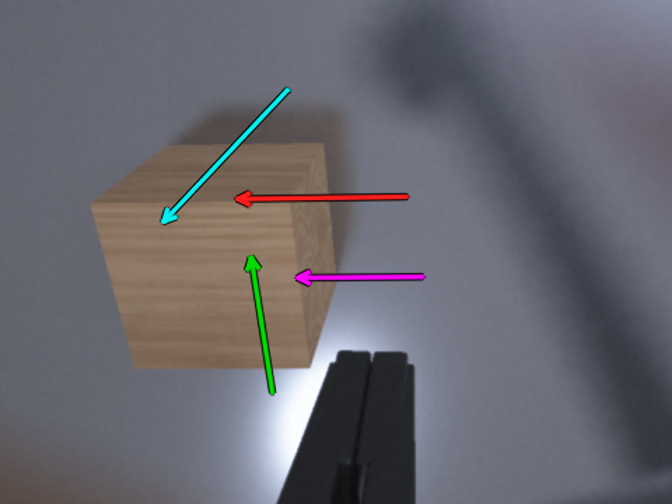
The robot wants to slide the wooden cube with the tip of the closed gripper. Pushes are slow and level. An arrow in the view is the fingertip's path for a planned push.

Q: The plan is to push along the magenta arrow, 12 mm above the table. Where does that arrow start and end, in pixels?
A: From (422, 276) to (297, 277)

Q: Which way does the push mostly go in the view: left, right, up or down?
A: left

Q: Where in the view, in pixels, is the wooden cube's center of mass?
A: (234, 249)

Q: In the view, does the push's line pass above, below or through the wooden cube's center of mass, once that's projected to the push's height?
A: Below it

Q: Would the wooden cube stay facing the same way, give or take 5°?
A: No.
